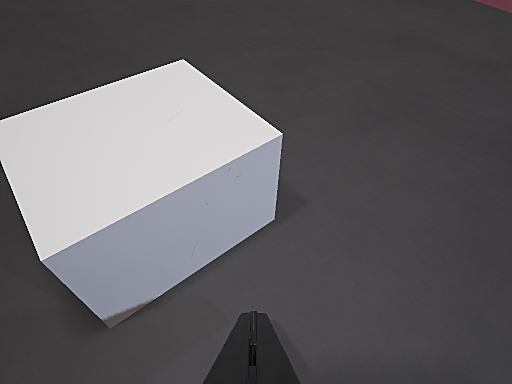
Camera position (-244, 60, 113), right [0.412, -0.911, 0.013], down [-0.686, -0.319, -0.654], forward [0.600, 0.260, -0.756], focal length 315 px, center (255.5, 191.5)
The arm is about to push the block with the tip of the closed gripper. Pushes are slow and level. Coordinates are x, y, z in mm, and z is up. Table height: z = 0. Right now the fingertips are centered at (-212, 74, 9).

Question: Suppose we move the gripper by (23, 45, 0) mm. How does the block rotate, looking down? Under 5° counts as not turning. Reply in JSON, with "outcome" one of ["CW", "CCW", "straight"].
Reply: {"outcome": "straight"}
